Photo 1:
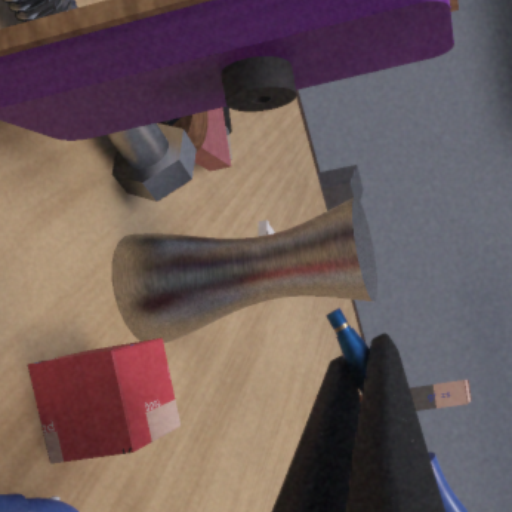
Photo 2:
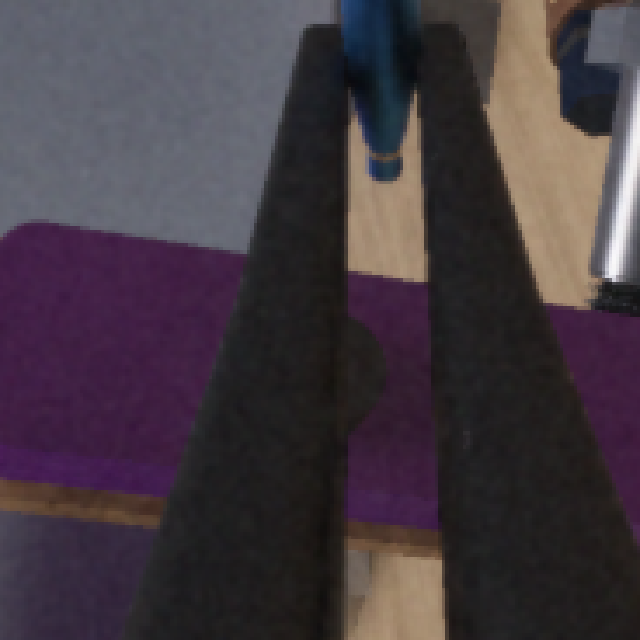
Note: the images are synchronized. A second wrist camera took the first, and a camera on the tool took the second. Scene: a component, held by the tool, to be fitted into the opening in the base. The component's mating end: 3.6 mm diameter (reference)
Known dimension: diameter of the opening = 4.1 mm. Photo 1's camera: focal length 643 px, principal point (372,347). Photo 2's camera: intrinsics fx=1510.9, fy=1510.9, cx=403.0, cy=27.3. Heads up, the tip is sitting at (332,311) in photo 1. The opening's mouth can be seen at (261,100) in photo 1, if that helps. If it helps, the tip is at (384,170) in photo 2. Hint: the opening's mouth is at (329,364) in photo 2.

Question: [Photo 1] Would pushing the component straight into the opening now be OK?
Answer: Not yet. Swing the component's back end 20 degrees to the left and 4 degrees toward the viewer, pivoting on its tip. Shift the component 7.2 mm to the left and 4.0 mm away from the viewer. Then slide it straight in.
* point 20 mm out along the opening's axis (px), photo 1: (278,192)
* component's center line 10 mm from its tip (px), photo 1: (355,351)
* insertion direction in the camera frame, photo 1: [-0.17, -0.98, -0.07]
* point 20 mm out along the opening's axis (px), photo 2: (377,291)
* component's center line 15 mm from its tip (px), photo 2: (382,63)
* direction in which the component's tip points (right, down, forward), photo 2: [0.01, 0.73, 0.68]
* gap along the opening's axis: 47.9 mm
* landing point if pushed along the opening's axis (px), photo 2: (266,370)
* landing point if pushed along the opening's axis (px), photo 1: (294,89)

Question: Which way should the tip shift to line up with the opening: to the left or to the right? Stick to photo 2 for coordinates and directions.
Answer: right

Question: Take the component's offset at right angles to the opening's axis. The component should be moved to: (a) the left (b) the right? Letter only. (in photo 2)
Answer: b
